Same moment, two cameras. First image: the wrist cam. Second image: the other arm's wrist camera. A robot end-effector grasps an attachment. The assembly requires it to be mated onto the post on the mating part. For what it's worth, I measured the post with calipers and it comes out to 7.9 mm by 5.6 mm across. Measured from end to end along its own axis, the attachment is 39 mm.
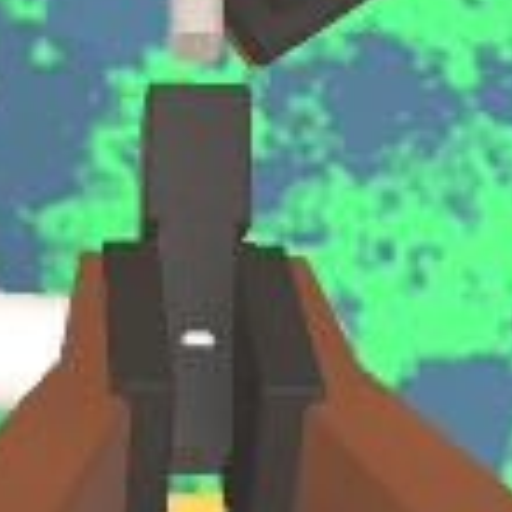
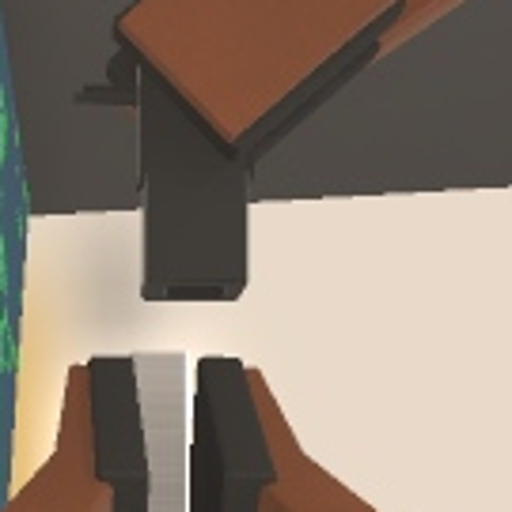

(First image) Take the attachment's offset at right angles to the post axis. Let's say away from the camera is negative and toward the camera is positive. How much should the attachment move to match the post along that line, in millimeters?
-5 mm
